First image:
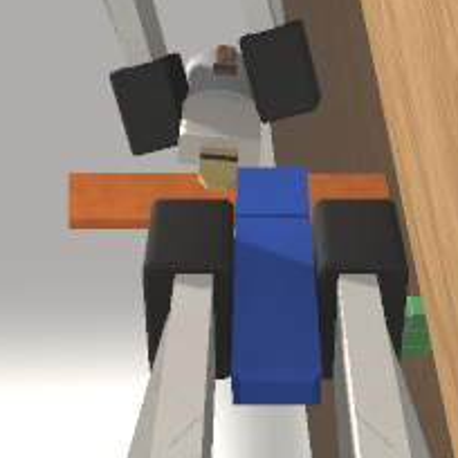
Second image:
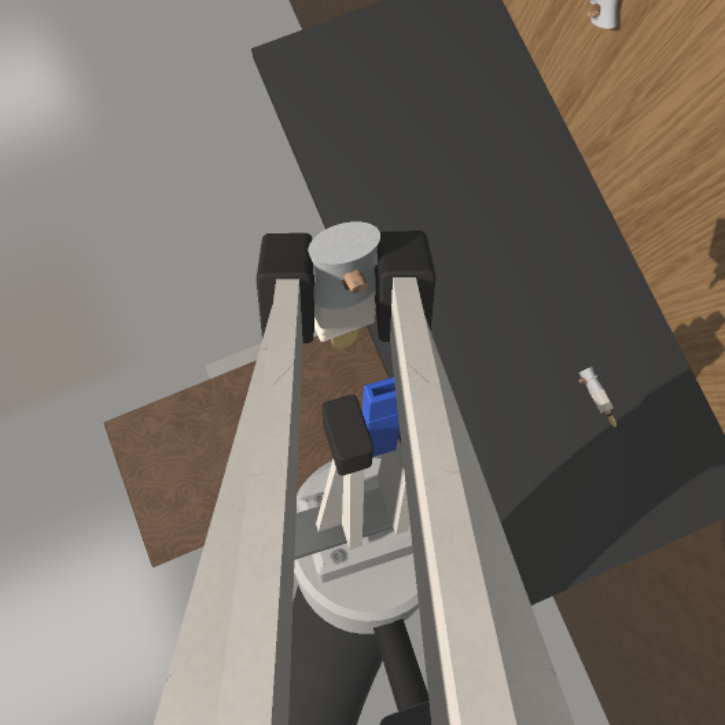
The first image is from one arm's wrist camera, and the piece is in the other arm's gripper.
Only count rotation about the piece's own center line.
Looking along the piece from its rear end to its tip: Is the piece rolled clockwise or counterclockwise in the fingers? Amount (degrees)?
22° counterclockwise

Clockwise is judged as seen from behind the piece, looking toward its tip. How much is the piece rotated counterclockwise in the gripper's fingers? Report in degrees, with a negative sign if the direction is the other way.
22

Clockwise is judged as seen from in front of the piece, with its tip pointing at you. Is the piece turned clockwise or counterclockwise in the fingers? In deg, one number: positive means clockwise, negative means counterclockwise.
22

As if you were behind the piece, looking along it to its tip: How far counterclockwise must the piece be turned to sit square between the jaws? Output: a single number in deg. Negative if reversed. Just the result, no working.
-22
